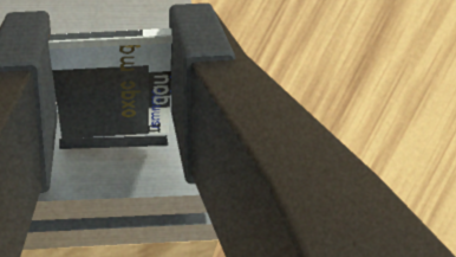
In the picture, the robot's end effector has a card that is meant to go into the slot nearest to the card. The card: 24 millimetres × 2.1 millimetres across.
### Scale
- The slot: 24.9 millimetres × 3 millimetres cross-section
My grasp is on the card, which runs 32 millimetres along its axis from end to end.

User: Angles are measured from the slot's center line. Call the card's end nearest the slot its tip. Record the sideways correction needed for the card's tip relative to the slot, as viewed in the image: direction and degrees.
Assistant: Left, 5.8°
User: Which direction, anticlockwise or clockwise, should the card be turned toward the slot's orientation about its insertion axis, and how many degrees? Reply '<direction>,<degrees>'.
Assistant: anticlockwise,2.4
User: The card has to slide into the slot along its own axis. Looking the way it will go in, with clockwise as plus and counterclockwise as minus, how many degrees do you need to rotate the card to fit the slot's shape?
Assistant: -2.4°
